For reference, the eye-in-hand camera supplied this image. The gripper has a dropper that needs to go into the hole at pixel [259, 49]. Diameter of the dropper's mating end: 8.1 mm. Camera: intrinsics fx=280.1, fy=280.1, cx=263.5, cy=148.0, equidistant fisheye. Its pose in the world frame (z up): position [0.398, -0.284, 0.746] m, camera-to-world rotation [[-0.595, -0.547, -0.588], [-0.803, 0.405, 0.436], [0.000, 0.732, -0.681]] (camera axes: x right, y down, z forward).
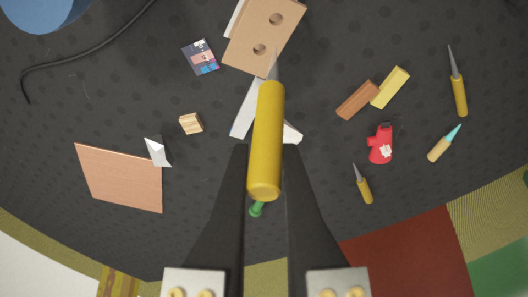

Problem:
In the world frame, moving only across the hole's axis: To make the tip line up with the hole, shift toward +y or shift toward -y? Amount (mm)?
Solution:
+y, 12 mm
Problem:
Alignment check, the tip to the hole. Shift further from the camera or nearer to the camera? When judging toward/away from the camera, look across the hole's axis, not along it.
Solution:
further
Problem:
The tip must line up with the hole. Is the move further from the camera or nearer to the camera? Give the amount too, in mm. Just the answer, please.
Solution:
further, 6 mm
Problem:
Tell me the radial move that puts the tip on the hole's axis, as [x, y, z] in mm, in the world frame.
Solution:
[0.5, 11.8, 0.0]
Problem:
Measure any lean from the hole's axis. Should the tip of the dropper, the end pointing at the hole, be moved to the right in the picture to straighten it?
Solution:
No
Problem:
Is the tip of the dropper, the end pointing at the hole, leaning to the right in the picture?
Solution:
Yes
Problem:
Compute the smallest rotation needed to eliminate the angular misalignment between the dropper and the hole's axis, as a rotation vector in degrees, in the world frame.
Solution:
[6, 1, 0]
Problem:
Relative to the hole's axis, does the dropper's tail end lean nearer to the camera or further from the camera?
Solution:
further
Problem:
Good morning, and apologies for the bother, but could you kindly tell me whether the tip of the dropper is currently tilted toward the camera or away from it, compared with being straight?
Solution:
Toward
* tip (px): (275, 47)
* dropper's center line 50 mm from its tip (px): (271, 100)
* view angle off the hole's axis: 27 degrees
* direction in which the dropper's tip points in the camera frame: [0.07, -0.78, 0.62]
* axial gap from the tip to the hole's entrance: 10 mm
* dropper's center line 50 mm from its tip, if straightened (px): (278, 94)
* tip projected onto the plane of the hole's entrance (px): (274, 40)
